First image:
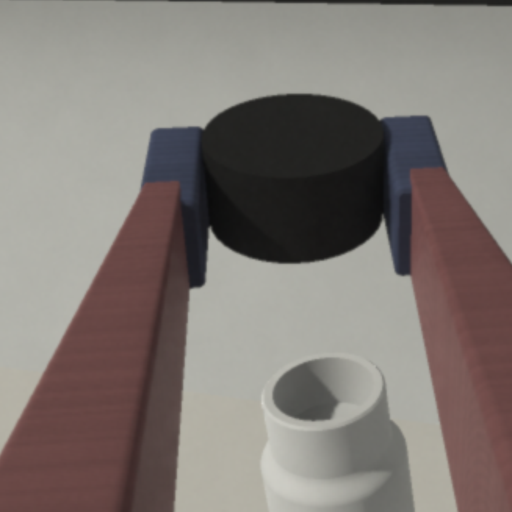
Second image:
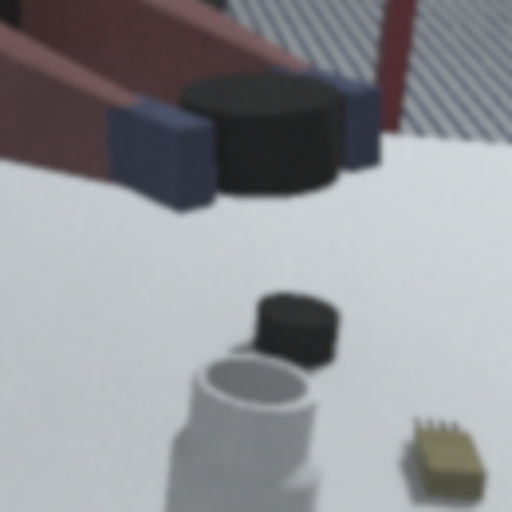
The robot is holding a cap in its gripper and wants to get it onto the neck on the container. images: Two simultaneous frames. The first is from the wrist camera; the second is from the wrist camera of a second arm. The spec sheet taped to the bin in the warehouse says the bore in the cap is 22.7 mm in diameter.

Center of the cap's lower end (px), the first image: [296, 215]
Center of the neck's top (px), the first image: [323, 387]
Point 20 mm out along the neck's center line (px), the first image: [306, 285]
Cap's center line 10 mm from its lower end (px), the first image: [293, 157]
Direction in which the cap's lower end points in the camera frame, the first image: [0.01, 0.88, 0.48]
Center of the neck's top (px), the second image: [255, 380]
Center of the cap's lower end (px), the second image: [260, 174]
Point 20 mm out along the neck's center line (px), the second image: [269, 269]
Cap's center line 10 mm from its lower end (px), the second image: [259, 116]
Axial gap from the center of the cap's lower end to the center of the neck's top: 35 mm
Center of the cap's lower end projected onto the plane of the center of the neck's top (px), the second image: [237, 369]
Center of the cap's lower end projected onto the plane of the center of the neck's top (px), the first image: [326, 404]

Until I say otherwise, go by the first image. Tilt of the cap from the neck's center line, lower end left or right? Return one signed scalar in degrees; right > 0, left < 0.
-5.4

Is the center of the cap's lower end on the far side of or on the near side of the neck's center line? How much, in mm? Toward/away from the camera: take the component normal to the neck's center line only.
Near side, 4 mm

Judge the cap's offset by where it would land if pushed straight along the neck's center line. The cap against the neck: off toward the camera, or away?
toward the camera

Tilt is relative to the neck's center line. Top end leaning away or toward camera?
toward

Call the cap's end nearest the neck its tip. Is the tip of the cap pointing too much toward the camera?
No

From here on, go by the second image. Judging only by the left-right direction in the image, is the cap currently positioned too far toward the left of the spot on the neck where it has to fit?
Yes
